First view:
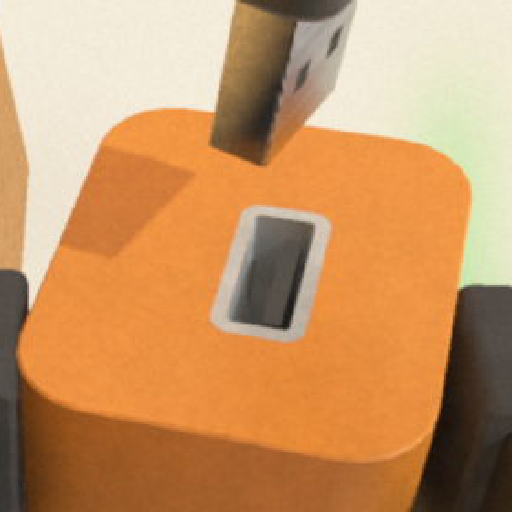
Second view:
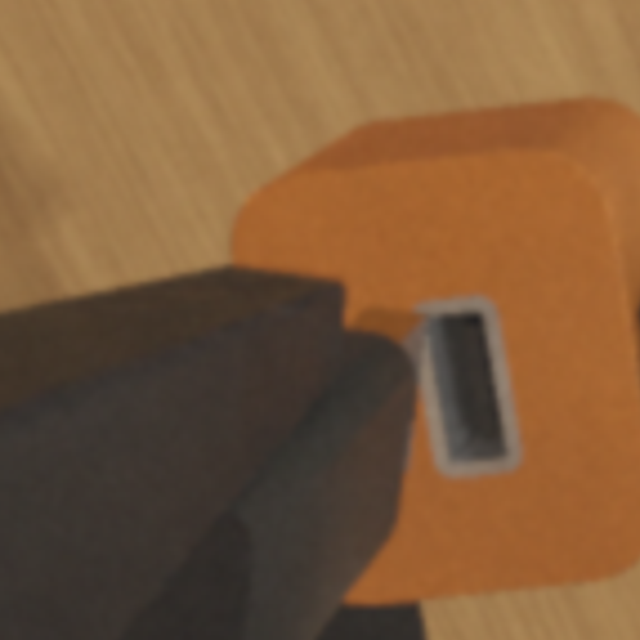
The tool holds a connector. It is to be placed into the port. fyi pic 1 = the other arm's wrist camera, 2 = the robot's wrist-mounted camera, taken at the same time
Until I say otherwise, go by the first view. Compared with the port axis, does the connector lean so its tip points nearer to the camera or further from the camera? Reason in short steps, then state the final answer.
If it were straight, the connector would be seen about 54° from end-on
It's seen about 57° from end-on
Its rear end leans 57 - 54 = 3° further from the camera, so its tip points nearer to the camera
Answer: nearer
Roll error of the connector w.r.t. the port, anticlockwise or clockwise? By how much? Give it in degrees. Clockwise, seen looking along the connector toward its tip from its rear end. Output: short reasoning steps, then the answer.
Across its tip, its midline runs from (244, 107) to (301, 129)
Matched to the port, that would run from (241, 111) to (303, 125)
So it's rolled about 16° clockwise
Answer: 16° clockwise
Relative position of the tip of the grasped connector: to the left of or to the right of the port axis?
left
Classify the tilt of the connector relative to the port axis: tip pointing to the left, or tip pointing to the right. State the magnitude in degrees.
5° left
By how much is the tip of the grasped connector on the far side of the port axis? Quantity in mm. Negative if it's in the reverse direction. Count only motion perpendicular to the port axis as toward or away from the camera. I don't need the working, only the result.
4.2
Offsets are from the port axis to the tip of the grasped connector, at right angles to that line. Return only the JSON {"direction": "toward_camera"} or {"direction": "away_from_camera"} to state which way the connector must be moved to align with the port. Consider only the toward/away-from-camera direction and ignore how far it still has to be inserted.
{"direction": "toward_camera"}
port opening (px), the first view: (272, 271)
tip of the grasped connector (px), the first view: (272, 118)
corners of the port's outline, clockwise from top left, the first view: (256, 214), (316, 224), (289, 332), (224, 320)
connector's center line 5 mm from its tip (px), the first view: (286, 56)
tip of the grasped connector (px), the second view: (388, 388)
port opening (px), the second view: (466, 387)
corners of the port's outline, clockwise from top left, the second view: (423, 316), (482, 309), (508, 458), (449, 464)
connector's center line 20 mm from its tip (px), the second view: (303, 478)
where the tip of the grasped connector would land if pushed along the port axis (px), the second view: (435, 340)
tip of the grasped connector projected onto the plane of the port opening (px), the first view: (258, 232)
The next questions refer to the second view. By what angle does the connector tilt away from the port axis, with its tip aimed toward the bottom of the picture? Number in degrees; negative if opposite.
4
